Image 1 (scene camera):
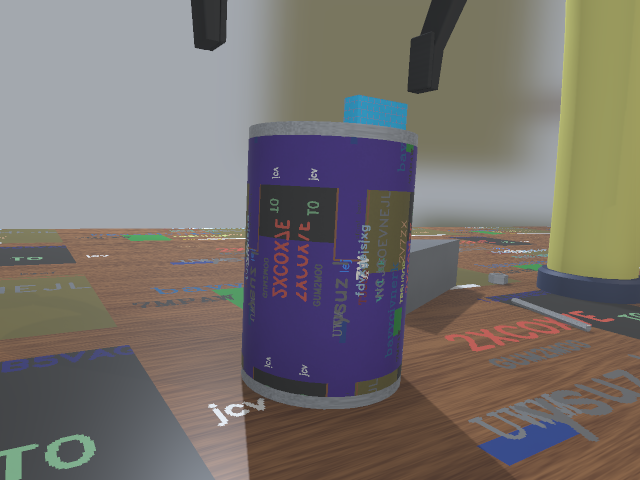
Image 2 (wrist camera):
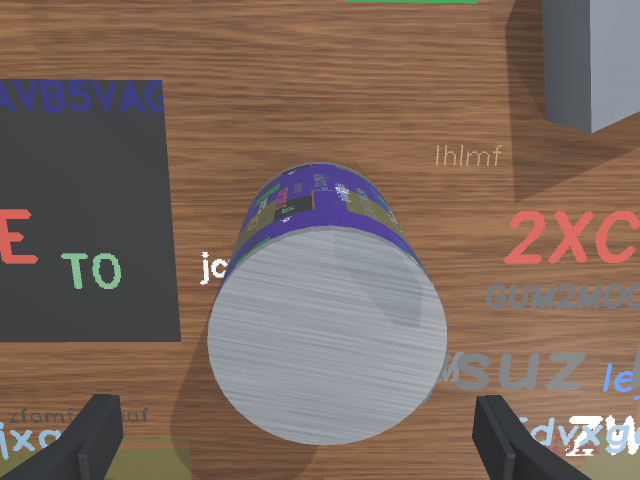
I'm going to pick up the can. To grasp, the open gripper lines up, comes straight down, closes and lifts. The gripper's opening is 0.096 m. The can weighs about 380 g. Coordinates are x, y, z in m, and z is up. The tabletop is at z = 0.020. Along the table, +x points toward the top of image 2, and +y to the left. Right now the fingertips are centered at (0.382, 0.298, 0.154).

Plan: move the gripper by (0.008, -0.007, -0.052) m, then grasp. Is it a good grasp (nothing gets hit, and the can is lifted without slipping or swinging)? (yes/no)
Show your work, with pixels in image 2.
Open fingertips: (184, 308) and (453, 310)
Their height above the table: 0.082 m
Way in: clear.
The fingers overlap it by 0.028 m from their tips.
Width at the pads: 0.073 m
Once gripped, the pads press on it head-on.
Weight: about 380 g
Center of mass: (322, 278), 0.002 m horizontally from the middle of where it's gripped
The pads can hold that.
Answer: yes

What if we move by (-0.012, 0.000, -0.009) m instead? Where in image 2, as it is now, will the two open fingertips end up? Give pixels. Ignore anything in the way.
(135, 433) and (461, 433)

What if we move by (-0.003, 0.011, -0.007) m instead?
(90, 412) and (427, 413)
